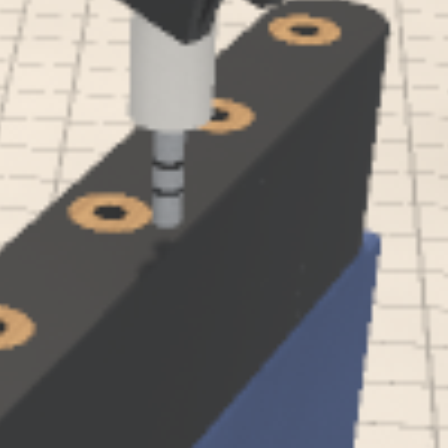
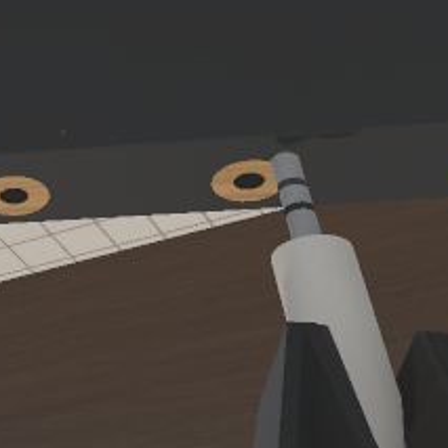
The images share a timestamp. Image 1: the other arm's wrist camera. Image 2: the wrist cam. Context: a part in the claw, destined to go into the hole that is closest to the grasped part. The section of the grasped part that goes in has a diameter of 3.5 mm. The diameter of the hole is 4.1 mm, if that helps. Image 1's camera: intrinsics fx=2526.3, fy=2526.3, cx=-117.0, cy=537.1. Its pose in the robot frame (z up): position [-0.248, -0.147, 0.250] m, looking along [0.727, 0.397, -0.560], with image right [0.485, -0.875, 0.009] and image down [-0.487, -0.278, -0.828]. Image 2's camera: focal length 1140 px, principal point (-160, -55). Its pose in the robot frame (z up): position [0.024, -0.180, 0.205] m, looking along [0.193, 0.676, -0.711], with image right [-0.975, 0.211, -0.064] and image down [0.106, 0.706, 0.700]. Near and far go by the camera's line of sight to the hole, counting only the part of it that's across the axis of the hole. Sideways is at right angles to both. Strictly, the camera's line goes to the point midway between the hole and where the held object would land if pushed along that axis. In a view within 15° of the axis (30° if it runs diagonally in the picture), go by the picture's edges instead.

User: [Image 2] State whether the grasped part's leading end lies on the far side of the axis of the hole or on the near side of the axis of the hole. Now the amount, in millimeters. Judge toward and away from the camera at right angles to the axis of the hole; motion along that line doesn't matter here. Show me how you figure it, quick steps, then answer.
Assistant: Image 2: tip at (283, 157), hole at (249, 181)
Image 1: tip at (166, 223), hole at (110, 212)
Let g be the gap along the axis, d the offset away from image 2's camera, and s the offset to the right in image 2
s ≈ 5.0 mm
In image 2 it looks -2.4 mm out along the axis: 0.84 g + 0.54 d - 0.01 s = -2.4
In image 1 it looks 6.6 mm across the axis (right is positive): -0.97 d - 0.23 s = 6.6
Solving: g = 2.3 mm, d = -8.0 mm
So: 8.0 mm to the near side
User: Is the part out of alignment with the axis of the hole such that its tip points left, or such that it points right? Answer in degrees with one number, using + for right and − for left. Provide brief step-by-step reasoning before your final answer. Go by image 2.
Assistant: Tip at (283, 157)
20 mm back along its center line: (325, 300)
If it were straight, that would be at (319, 298)
The difference has a component of 4.8 px right
At about 9.08 px/mm, that's 4.8 / 9.08 = 0.5 mm
Its rear end leans asin(0.5 / 20) = 1° that way, so its tip points left
So: -1
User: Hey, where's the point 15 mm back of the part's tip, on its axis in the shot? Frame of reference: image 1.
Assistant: (170, 105)
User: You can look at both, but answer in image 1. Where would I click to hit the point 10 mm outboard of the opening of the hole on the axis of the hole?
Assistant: (115, 136)
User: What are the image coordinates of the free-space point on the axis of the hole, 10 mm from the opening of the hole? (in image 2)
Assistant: (263, 245)
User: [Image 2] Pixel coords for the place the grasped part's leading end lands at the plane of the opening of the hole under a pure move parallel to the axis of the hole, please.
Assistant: (279, 142)
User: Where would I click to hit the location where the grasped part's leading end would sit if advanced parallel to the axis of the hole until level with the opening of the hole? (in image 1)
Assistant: (164, 241)
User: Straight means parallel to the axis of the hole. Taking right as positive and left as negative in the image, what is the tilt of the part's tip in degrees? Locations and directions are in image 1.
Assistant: 2°
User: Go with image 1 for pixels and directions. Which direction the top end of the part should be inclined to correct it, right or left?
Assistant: It should be inclined to the right.
